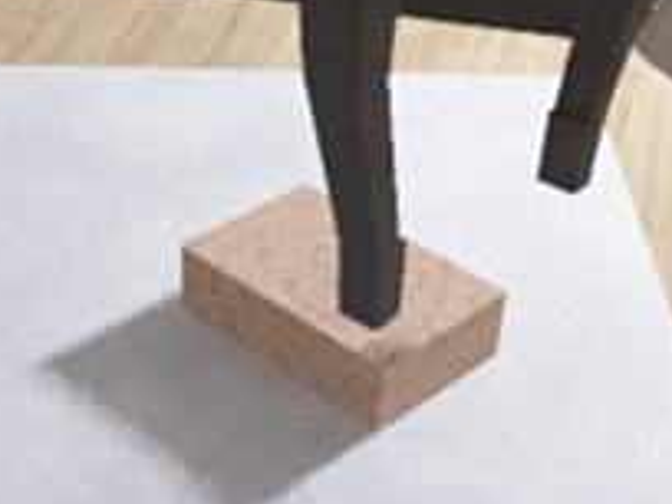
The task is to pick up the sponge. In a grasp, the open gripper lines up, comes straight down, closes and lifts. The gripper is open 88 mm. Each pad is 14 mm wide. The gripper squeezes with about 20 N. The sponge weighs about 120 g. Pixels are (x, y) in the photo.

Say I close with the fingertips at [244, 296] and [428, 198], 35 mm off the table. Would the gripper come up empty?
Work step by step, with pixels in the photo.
Way in: clear.
Between the pads: nothing. They close 8 mm short of it.
Answer: Yes.
